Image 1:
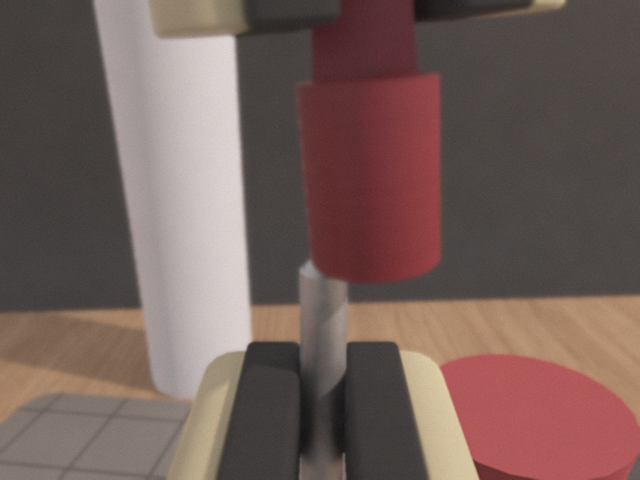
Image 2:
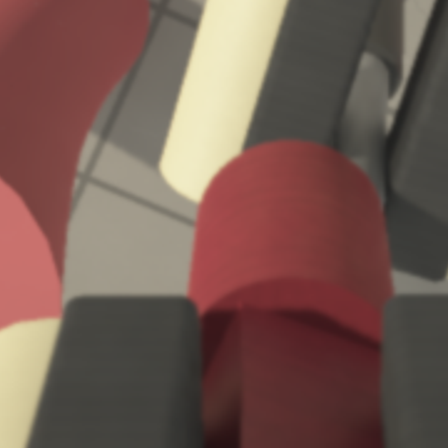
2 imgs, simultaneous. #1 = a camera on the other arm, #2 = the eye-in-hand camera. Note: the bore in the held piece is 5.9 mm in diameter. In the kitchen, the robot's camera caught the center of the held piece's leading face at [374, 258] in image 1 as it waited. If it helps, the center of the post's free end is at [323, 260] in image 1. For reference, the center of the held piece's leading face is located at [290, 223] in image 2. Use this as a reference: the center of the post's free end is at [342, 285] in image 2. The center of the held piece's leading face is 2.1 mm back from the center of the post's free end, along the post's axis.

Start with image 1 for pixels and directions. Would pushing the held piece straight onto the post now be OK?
No. Swing the held piece's tail end 5° right, pivoting on its leading end. Shift the held piece 6 mm left and 5 mm away from the camera. Then slide it straight on.
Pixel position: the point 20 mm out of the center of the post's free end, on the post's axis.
[325, 81]
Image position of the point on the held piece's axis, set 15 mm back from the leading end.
[368, 115]
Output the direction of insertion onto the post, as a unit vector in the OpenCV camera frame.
[-0.01, 0.95, 0.31]
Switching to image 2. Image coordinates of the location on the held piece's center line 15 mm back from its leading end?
[291, 342]
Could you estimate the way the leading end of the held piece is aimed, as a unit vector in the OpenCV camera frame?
[0.01, -0.37, 0.93]
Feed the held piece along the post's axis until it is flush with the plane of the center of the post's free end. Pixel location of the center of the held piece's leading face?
[292, 209]
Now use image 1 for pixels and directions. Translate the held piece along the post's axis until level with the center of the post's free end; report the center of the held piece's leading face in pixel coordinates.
[374, 277]
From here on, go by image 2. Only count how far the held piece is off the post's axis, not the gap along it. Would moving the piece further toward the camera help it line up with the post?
No
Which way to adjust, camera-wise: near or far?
Far.
